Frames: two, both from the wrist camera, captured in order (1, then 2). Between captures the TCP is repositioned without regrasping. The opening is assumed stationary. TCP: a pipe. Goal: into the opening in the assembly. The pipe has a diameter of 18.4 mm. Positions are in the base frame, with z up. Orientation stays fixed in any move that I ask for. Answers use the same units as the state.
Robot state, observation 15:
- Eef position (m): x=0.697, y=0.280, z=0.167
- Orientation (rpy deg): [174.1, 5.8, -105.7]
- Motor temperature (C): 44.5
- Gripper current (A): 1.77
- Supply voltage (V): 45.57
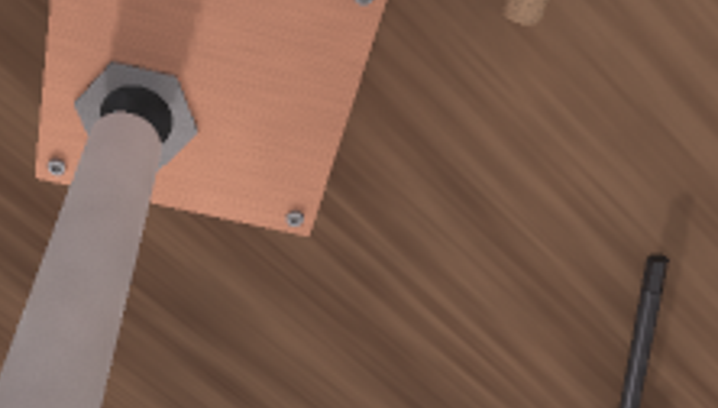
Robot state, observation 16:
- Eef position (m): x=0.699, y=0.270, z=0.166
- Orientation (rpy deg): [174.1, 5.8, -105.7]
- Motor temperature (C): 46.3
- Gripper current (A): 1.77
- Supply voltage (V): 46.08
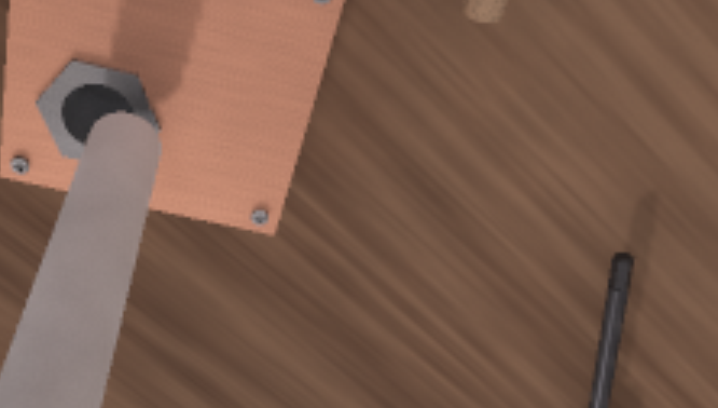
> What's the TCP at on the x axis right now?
0.699
